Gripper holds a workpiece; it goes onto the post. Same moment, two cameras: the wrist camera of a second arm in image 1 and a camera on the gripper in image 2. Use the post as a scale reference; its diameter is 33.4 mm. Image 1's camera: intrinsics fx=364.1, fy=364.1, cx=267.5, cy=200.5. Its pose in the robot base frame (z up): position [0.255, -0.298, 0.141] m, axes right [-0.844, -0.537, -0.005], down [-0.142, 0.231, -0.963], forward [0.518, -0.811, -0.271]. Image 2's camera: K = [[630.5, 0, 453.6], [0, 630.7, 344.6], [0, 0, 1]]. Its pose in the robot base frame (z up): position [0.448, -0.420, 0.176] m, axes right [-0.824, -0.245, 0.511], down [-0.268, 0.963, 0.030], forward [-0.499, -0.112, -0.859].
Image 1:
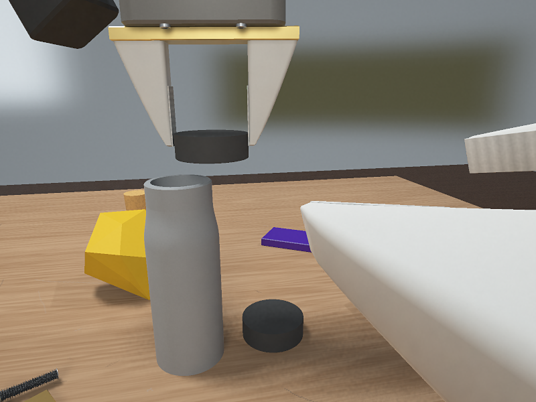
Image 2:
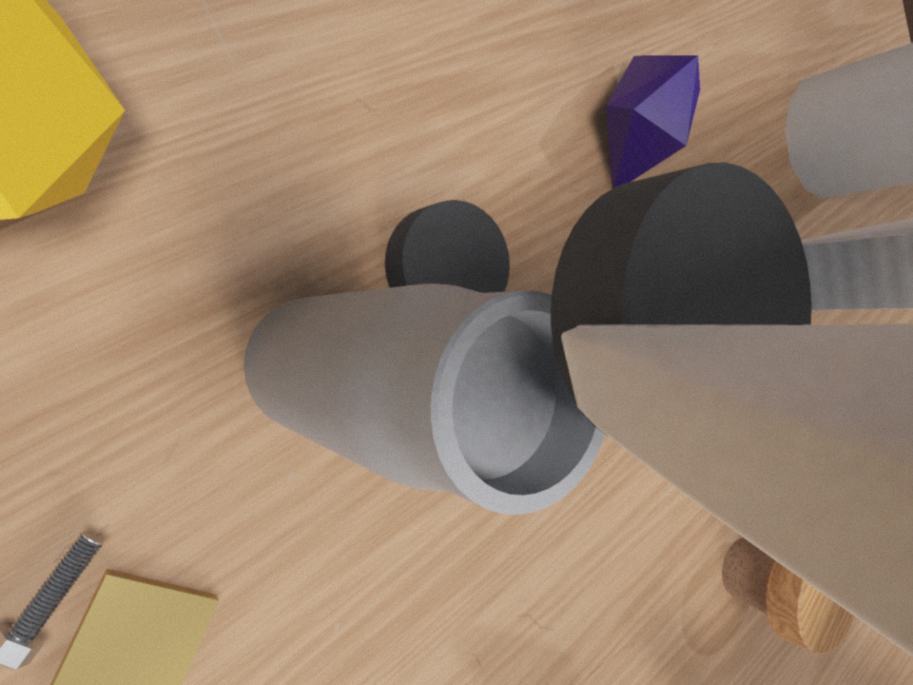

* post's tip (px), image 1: x=178, y=180
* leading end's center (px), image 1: x=212, y=157
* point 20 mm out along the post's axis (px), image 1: x=175, y=140
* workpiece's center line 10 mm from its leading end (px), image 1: x=211, y=138
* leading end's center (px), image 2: x=650, y=313
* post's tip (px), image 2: x=531, y=403
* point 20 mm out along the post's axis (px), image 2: x=633, y=421
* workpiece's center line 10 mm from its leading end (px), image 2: x=710, y=313
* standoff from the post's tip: 10.4 mm
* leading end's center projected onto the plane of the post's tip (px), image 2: x=599, y=314
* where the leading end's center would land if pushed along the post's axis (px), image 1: x=213, y=176

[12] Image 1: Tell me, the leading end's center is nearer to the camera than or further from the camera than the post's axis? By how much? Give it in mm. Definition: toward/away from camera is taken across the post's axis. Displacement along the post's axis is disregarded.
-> further, 5.5 mm

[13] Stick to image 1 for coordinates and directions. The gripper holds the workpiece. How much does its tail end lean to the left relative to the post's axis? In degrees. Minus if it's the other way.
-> 0
